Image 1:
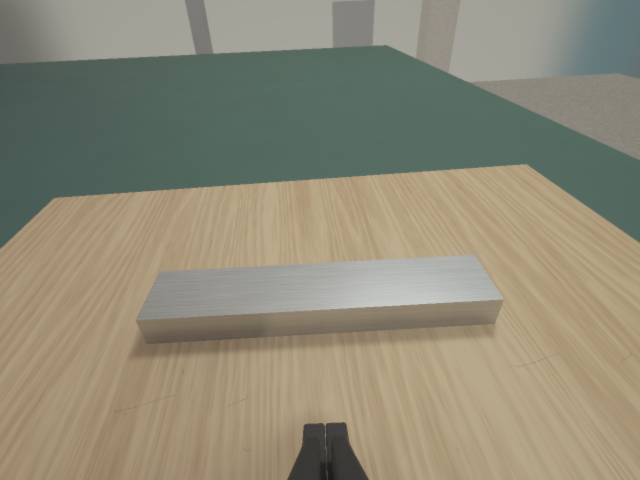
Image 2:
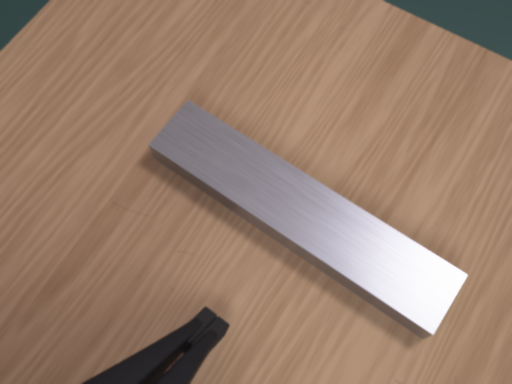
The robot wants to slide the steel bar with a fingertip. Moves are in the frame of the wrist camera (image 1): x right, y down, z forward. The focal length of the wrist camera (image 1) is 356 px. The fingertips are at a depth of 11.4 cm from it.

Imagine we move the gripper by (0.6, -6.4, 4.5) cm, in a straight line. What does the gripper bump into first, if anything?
Nothing

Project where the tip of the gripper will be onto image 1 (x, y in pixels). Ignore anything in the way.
(336, 237)

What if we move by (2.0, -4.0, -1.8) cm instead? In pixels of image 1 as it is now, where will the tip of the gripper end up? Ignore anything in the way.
(401, 325)

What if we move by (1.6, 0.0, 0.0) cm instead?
(376, 436)
